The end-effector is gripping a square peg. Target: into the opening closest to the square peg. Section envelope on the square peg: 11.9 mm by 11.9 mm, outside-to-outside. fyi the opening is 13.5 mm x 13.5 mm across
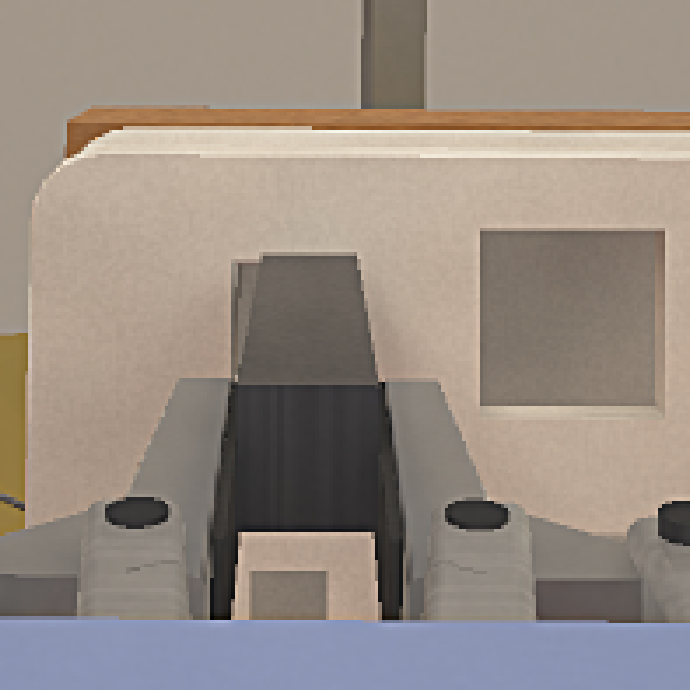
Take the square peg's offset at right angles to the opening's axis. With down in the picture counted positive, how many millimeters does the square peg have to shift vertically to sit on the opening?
2 mm

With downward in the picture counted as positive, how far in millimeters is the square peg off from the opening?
-2 mm

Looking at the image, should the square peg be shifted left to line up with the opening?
Yes

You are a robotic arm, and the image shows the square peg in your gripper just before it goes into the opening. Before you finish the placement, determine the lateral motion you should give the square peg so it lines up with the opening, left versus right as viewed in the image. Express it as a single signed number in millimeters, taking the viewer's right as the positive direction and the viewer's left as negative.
-2 mm

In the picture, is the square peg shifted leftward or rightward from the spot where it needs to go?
It's shifted rightward.
